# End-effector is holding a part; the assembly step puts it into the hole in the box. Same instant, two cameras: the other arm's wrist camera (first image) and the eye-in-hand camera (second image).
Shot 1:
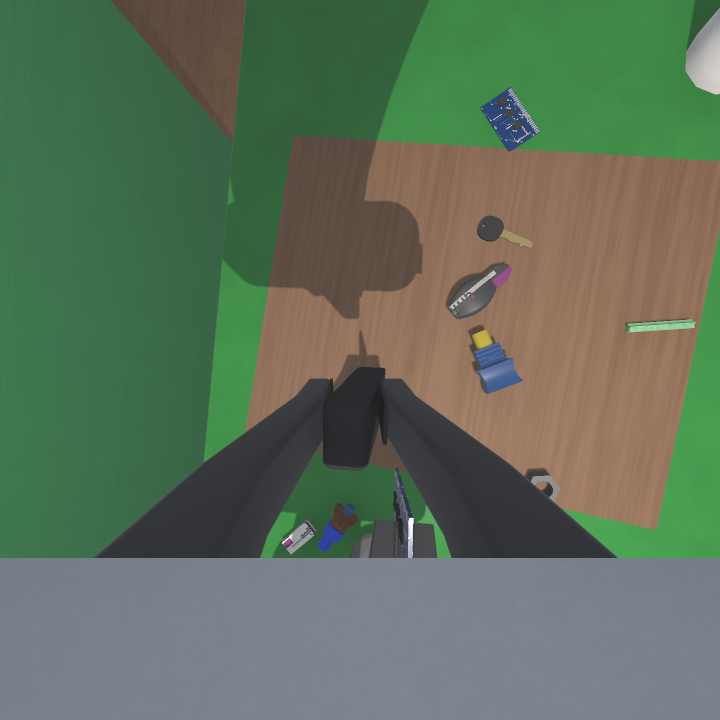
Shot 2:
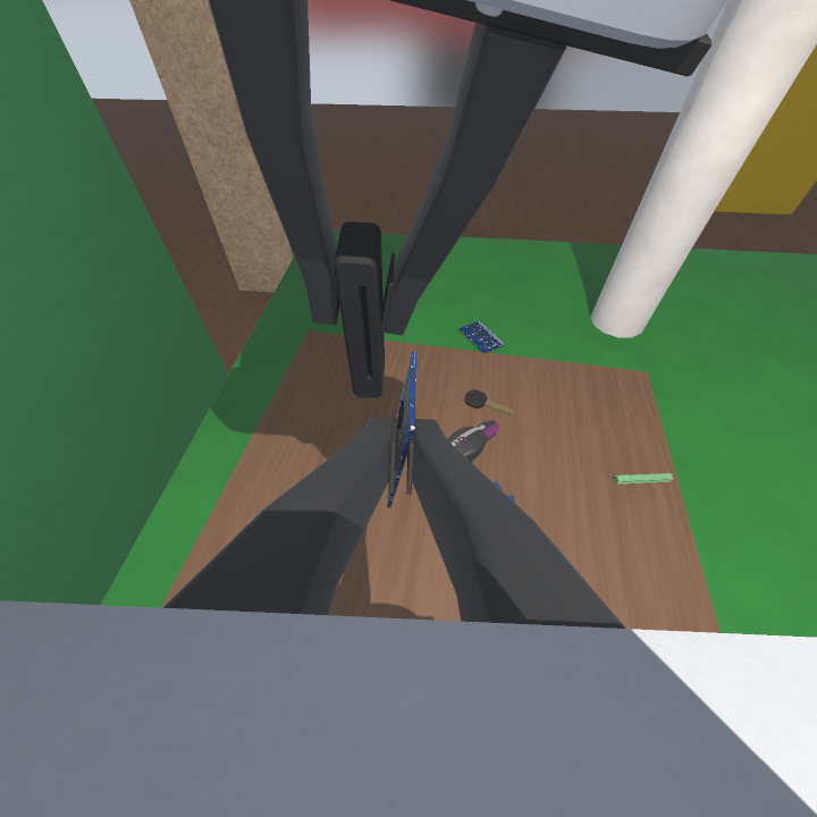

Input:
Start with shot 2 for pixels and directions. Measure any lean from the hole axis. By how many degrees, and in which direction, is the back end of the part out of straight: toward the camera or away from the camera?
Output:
6°, toward the camera

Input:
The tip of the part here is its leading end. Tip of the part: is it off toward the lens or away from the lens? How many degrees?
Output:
Away from the lens, 6°

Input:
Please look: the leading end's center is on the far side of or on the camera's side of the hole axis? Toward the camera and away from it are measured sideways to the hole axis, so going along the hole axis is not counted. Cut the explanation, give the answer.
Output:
Far side

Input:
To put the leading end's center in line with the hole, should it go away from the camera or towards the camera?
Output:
Towards

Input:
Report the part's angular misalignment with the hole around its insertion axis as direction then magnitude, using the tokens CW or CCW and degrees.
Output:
CW 7

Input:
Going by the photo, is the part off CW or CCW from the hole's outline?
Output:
It's off 7° CW.

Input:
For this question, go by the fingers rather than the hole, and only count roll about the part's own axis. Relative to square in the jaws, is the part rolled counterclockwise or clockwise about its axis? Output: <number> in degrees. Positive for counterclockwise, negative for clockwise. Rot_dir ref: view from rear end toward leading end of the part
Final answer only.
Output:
-7

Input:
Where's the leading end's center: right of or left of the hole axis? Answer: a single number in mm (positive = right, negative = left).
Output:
16

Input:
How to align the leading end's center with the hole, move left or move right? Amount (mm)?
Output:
Left, 16 mm
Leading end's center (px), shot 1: (402, 488)
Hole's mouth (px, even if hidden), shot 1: (365, 432)
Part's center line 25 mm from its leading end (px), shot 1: (401, 545)
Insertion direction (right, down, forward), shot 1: [0.01, -0.99, -0.14]
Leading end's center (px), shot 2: (402, 401)
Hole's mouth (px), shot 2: (366, 339)
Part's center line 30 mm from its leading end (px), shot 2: (398, 470)
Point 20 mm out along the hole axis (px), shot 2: (361, 379)
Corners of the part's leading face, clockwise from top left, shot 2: (411, 352), (416, 352), (395, 438), (391, 438)
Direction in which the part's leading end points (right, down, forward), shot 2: [0.04, -0.79, 0.61]
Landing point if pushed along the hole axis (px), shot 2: (405, 350)
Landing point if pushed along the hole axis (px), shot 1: (404, 430)
